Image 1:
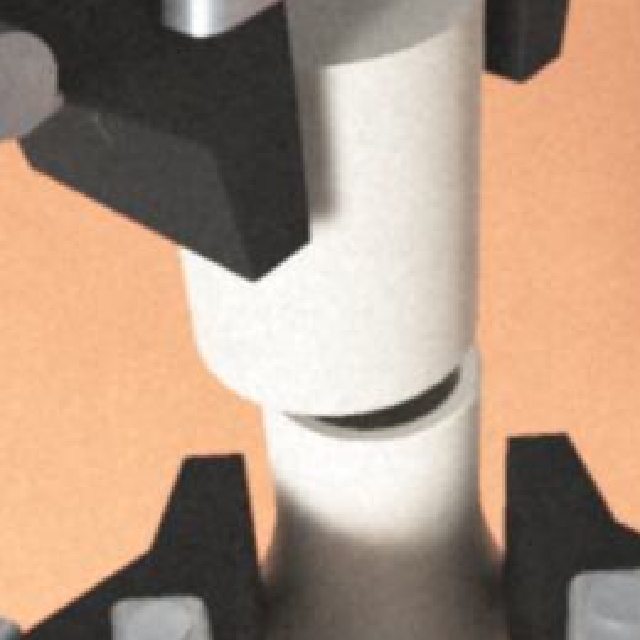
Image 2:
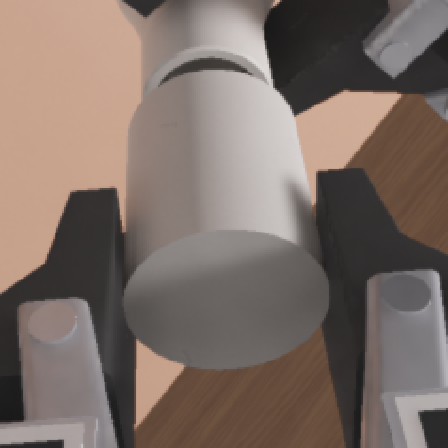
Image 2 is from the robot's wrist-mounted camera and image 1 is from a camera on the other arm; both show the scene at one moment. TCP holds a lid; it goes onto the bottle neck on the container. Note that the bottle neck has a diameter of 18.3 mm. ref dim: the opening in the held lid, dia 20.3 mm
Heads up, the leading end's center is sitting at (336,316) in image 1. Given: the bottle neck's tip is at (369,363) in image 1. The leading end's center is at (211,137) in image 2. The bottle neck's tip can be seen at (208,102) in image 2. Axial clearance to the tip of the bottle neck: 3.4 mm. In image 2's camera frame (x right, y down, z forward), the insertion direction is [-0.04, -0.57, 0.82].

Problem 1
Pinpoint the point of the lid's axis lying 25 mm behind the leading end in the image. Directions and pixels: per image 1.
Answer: (313,39)
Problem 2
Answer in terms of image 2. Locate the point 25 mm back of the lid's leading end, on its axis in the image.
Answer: (224,276)
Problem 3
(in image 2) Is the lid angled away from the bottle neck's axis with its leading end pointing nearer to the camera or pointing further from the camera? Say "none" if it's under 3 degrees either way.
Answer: none
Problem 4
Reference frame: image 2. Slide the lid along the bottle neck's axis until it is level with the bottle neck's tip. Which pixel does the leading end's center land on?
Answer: (210,121)
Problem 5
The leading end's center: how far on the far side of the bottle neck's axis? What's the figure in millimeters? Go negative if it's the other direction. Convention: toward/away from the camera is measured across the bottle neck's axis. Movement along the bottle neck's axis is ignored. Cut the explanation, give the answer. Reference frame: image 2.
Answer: 3.3
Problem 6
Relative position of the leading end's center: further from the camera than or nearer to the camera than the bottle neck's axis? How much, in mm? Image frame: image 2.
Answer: further, 3.3 mm
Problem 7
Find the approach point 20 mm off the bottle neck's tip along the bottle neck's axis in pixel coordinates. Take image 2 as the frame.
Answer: (217,203)
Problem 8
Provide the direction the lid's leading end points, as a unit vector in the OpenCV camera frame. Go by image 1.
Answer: [0.07, 0.77, 0.64]
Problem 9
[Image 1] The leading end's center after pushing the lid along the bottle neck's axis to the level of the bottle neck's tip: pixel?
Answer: (338,348)
